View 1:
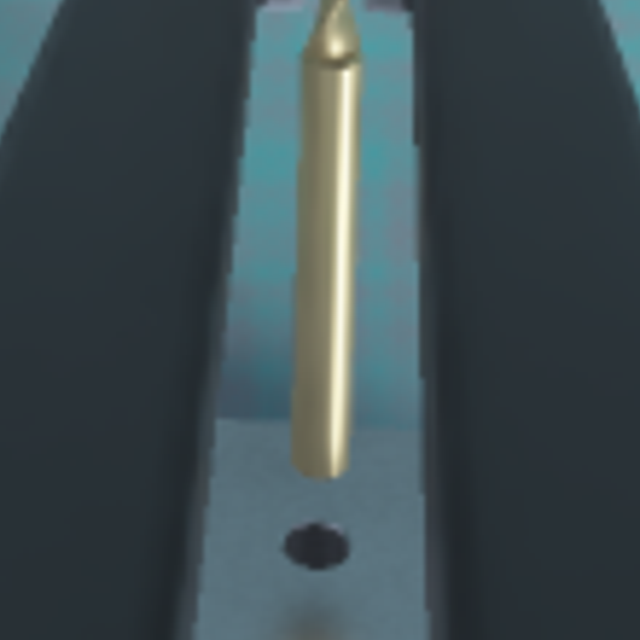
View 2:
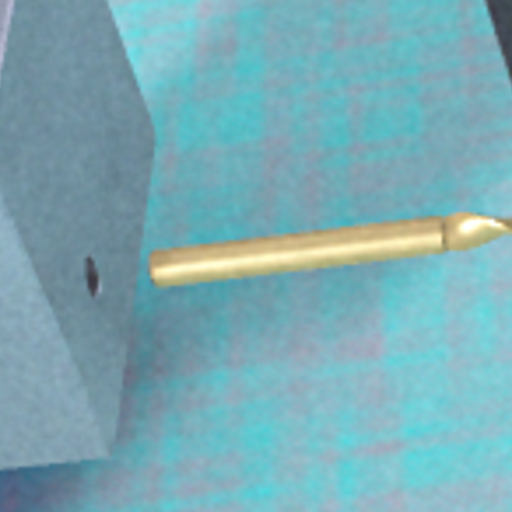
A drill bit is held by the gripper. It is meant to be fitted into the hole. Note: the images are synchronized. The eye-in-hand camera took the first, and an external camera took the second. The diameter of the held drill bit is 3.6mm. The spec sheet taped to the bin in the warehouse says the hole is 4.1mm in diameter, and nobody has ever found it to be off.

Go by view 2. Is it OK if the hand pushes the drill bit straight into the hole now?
Yes. It's lined up and straight, so slide it straight in.
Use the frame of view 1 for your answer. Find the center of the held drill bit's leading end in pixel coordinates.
(319, 464)
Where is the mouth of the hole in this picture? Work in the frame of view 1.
(316, 544)
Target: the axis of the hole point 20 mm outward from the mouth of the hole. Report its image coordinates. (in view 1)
(327, 264)
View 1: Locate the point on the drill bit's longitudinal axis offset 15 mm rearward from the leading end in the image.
(326, 251)
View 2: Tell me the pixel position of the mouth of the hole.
(92, 276)
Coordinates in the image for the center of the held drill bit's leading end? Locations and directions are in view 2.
(152, 269)
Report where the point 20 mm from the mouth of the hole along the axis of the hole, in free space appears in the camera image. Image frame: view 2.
(298, 251)
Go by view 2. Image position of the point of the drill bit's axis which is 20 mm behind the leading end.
(359, 244)
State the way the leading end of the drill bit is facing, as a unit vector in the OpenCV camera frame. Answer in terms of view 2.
[-0.99, 0.12, 0.13]
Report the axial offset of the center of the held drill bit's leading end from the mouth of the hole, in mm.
6
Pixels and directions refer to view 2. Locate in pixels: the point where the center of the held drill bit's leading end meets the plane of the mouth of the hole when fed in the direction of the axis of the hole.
(92, 276)
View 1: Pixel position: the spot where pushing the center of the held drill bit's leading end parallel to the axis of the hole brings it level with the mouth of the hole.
(316, 544)
